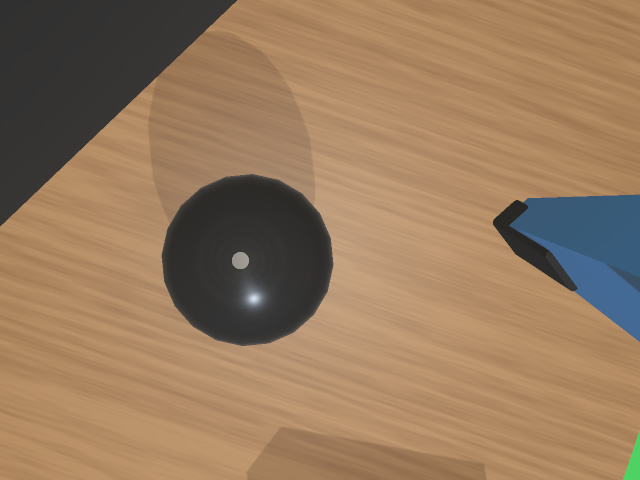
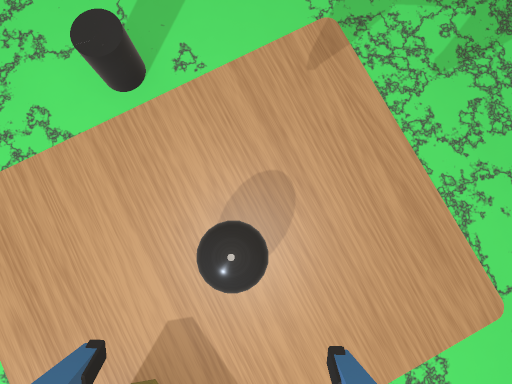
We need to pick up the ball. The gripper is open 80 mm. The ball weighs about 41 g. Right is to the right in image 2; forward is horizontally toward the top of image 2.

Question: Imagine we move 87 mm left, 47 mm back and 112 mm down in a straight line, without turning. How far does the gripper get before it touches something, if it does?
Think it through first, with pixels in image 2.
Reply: Path of the gripper's tip: (217, 351) to (93, 380)
Height above the table: 150 mm to 38 mm
Nothing is in the way.
Answer: All the way
